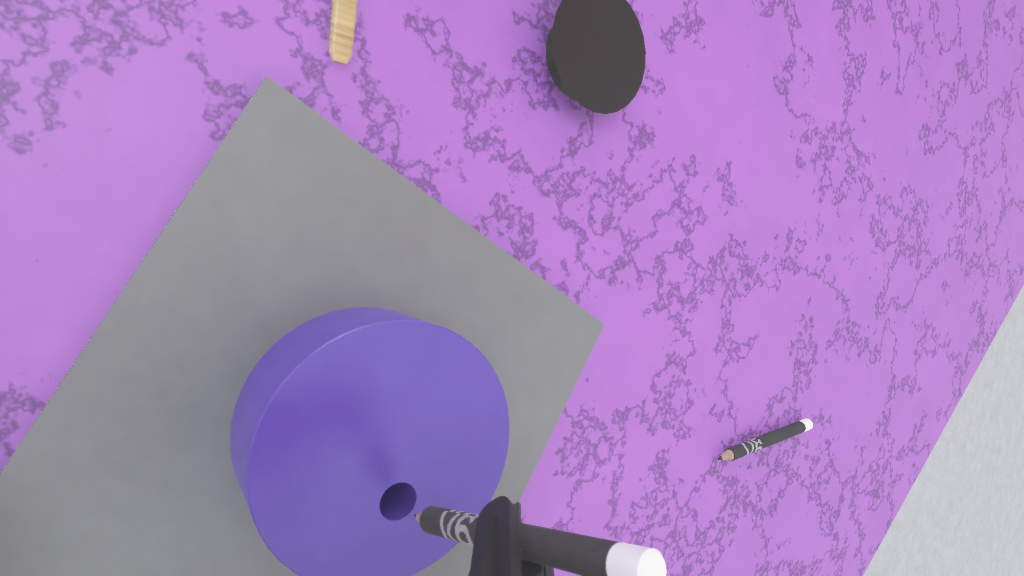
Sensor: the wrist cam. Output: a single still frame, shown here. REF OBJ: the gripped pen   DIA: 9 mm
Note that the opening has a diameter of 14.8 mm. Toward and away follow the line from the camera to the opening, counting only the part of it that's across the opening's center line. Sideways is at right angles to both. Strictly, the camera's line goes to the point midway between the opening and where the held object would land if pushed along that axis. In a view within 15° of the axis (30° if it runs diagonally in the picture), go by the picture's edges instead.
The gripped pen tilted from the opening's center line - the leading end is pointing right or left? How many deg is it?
14° left
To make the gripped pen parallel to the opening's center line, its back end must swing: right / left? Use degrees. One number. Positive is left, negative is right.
14
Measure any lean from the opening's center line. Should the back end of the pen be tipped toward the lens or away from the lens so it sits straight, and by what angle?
Away from the lens, 11°
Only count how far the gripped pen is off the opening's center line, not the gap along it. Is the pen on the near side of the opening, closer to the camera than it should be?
No
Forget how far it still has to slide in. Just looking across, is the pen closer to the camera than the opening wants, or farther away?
farther away
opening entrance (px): (398, 501)
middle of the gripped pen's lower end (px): (415, 515)
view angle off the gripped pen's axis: 28°
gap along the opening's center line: 11.6 mm
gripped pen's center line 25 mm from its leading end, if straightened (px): (445, 547)
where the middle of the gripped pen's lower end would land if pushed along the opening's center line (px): (402, 503)
